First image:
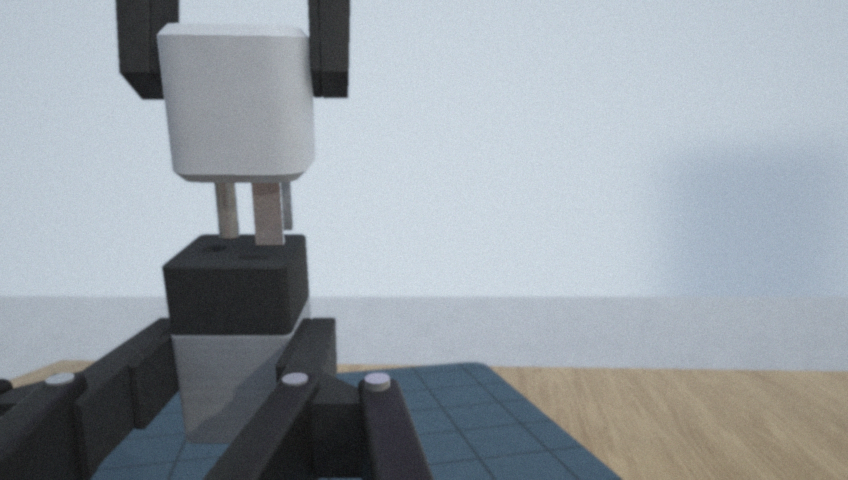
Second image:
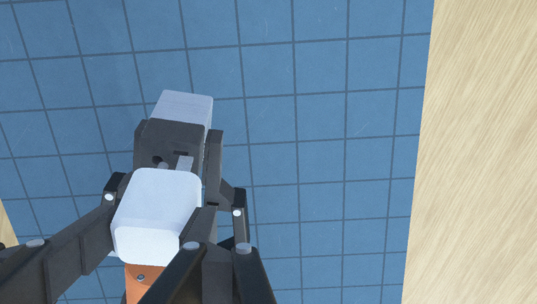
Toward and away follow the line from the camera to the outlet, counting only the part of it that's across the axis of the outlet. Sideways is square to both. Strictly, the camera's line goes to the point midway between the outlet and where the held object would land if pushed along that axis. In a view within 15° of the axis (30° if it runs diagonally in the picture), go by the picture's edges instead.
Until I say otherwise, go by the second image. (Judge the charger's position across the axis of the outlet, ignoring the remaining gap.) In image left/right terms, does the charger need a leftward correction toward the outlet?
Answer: Yes
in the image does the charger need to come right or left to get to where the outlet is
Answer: left
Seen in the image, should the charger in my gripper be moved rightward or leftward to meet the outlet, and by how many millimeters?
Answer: Leftward, 3.6 mm
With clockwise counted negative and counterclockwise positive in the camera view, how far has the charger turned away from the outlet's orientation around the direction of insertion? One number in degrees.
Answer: +2°
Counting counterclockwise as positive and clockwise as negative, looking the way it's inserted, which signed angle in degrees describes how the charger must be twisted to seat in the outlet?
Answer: -2°
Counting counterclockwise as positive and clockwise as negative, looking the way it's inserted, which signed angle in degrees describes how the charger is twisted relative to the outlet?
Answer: 2°
